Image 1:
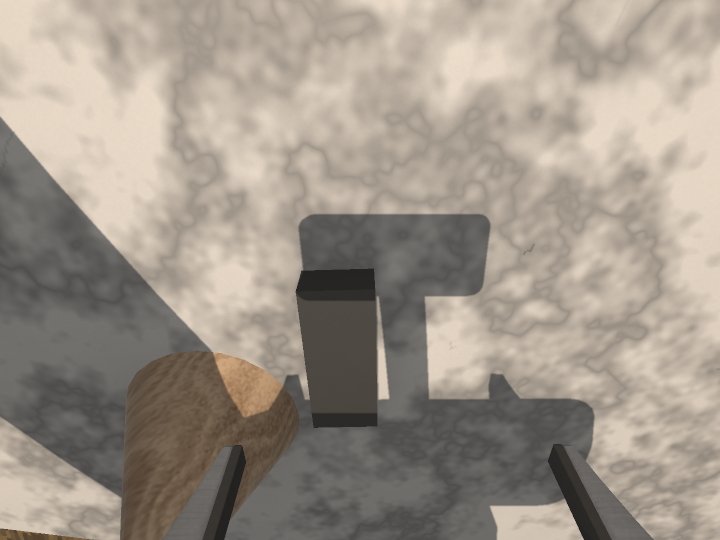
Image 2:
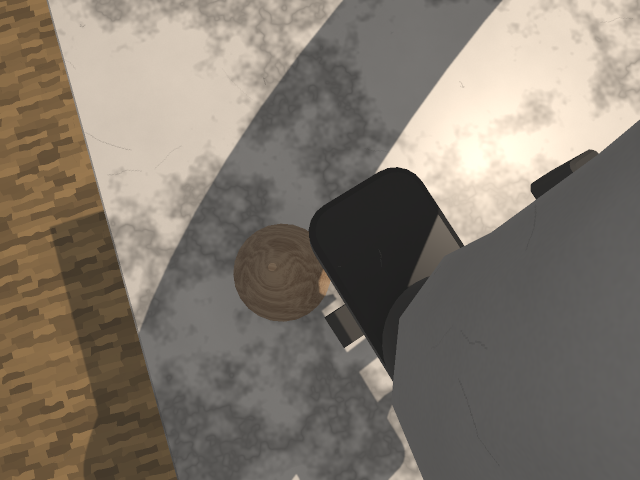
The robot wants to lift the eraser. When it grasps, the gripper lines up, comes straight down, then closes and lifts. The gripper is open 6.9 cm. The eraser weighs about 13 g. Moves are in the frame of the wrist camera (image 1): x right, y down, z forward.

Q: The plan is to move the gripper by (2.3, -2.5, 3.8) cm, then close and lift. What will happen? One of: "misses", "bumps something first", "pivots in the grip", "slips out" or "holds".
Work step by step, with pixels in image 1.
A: Open fingertips: (350, 319) and (564, 318)
Their height above the table: 0.5 cm
Way in: a finger hits the eraser at (344, 326).
Answer: bumps something first
